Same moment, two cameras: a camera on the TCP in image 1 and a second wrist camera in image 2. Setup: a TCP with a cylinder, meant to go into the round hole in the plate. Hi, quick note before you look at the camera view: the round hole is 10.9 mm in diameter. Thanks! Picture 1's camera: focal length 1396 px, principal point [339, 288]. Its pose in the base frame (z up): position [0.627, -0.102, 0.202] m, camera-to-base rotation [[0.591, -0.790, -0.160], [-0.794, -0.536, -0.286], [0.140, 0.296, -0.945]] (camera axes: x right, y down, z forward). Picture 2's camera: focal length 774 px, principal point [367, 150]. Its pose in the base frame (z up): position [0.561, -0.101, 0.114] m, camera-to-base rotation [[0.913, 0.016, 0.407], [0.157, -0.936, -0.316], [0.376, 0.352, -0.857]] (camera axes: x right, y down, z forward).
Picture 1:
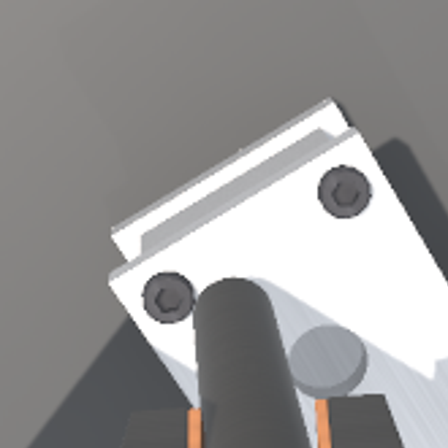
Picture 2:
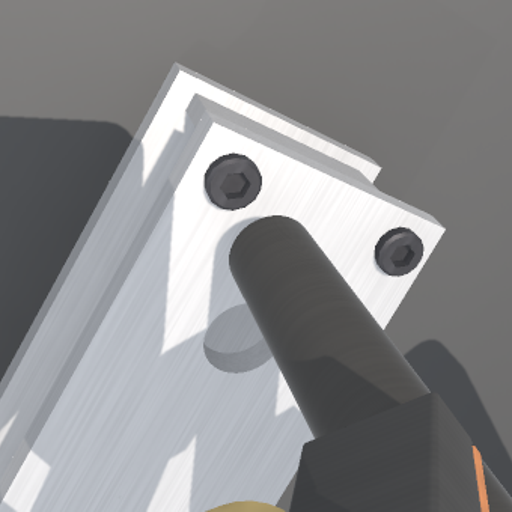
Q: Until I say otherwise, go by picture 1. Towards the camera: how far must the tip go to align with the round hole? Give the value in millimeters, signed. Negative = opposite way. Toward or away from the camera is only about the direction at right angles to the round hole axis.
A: -12.6

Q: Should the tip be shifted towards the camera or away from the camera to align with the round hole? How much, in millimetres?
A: Away, 12.6 mm

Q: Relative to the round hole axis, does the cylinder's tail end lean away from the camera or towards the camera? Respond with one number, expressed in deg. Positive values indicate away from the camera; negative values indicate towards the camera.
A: -1
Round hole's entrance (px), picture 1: [327, 362]
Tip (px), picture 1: [233, 315]
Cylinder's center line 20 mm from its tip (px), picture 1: [242, 368]
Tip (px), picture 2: [271, 254]
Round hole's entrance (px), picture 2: [244, 338]
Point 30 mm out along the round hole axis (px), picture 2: [315, 506]
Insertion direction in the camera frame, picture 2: [-0.38, -0.35, 0.86]
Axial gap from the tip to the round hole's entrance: 6.7 mm
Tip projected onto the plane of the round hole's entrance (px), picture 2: [256, 230]
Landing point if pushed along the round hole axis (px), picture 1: [229, 299]

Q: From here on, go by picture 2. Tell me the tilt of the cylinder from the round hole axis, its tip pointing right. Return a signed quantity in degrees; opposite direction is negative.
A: -1

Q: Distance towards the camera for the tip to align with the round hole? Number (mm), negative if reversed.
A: -14.1

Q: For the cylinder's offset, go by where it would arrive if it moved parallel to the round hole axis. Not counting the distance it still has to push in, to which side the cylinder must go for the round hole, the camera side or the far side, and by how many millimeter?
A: To the far side, 14.1 mm.
